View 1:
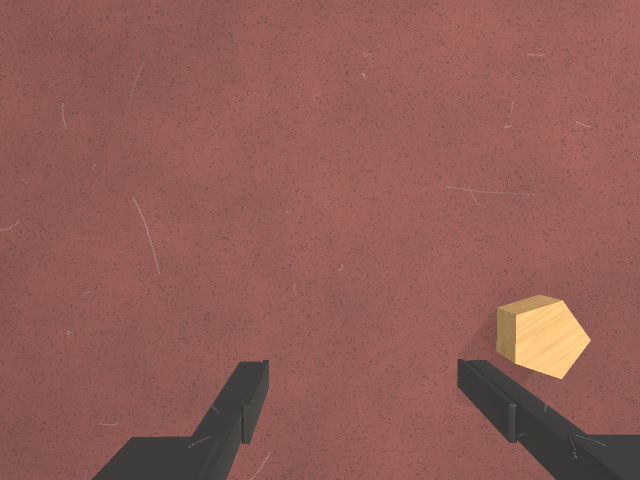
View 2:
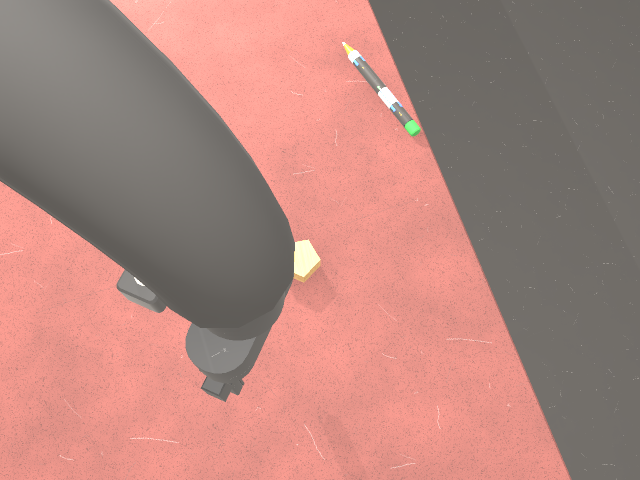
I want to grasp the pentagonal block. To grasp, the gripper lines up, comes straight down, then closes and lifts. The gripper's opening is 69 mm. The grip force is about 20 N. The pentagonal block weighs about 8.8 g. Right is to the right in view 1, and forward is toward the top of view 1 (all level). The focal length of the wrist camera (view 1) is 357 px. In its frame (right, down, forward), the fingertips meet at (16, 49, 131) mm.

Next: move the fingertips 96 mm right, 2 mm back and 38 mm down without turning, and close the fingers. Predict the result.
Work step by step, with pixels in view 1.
Open fingertips: (483, 348) and (629, 347)
Their height above the table: 11 mm
Way in: clear.
The fingers overlap it by 6 mm from their tips.
Width at the pads: 31 mm
Once gripped, the pads press on it about 20° from head-on.
Weight: about 8.8 g
Center of mass: (537, 334), 5 mm horizontally from the middle of where it's gripped
The pads can hold that.
Answer: It's held firmly, and lifts cleanly.
